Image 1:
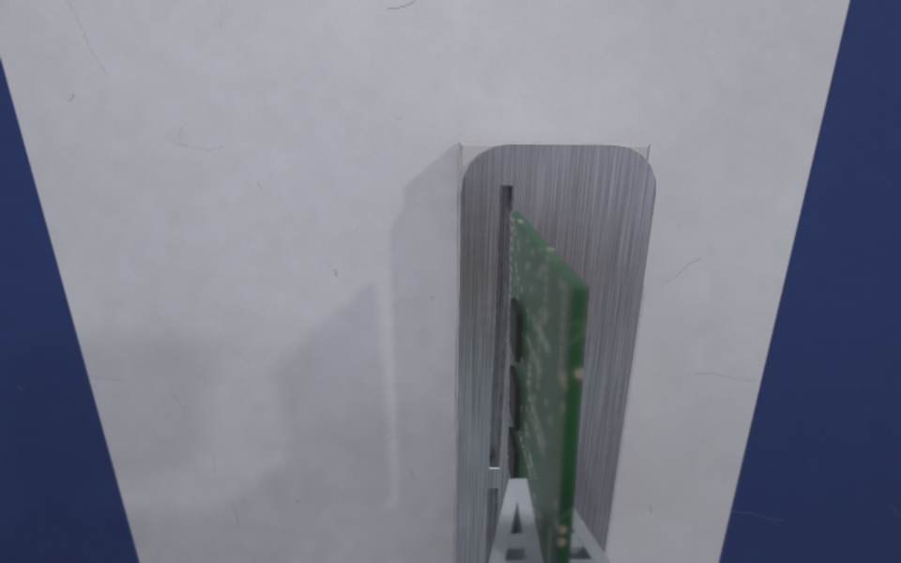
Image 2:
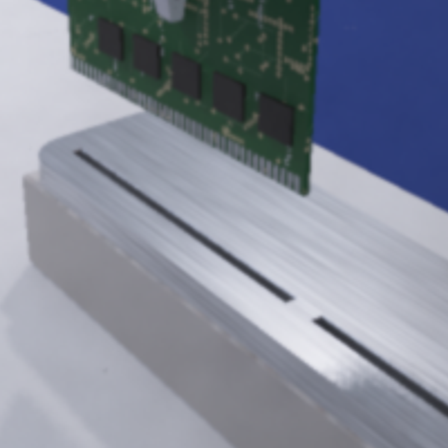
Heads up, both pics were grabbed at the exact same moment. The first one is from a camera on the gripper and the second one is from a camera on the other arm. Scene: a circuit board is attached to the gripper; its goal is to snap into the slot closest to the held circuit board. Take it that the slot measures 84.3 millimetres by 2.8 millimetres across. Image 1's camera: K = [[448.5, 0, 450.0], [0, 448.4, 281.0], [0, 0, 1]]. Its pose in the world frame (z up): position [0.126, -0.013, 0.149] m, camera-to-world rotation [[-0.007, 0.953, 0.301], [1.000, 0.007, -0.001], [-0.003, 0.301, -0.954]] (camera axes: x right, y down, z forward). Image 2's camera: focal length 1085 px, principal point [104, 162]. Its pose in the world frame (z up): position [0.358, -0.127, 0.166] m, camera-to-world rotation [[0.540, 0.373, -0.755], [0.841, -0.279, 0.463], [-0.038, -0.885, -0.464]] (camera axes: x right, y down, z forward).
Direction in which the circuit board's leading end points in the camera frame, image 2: [0.04, 0.88, 0.46]
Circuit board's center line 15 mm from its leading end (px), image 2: [174, 62]
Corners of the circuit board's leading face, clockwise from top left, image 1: [510, 220], [518, 220], [512, 533], [505, 533]
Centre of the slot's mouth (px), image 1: [499, 341]
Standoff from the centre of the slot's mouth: 24 mm
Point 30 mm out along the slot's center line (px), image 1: [514, 402]
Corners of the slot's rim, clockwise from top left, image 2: [74, 153], [83, 150], [293, 295], [283, 300]
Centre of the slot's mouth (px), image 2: [170, 215]
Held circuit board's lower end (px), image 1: [511, 395]
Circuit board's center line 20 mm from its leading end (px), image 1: [525, 455]

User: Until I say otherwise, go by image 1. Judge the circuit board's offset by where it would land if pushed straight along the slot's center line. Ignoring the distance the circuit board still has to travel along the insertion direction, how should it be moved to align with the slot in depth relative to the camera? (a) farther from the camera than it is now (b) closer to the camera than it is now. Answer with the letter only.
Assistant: b

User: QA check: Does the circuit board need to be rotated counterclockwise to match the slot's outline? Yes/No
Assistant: No

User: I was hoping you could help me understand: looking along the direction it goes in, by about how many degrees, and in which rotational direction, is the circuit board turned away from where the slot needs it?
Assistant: 2° counterclockwise
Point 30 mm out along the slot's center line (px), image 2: [169, 99]
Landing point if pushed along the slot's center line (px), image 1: [500, 347]
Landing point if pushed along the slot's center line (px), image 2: [176, 218]
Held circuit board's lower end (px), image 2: [175, 124]

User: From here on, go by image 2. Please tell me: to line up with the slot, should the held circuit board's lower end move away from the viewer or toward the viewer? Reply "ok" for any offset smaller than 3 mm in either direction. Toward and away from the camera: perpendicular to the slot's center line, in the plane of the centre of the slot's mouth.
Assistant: ok

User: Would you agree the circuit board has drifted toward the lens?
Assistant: Yes
